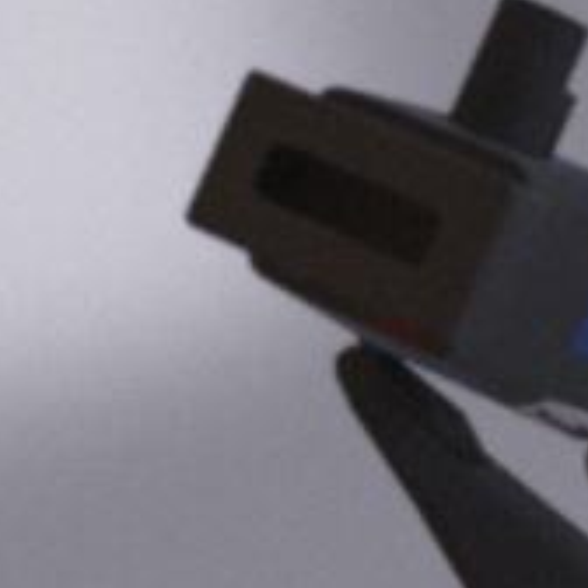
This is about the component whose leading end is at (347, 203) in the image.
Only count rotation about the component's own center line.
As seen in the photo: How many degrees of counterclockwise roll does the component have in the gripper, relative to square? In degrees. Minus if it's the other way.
31
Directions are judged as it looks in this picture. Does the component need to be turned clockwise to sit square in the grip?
yes
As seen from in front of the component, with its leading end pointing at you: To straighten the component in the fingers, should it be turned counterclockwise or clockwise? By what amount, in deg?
31° clockwise
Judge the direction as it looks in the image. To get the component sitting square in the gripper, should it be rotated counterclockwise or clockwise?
clockwise
